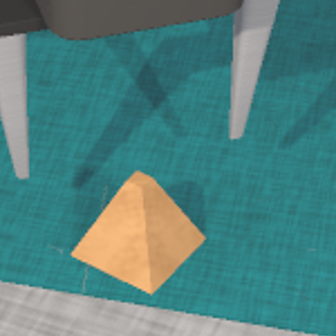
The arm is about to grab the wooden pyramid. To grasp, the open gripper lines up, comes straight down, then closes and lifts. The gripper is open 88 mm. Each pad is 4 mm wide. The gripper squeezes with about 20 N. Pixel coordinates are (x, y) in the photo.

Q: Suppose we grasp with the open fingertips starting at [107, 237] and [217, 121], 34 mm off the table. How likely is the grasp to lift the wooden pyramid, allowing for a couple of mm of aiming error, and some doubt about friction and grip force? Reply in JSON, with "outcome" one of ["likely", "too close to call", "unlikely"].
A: {"outcome": "too close to call"}
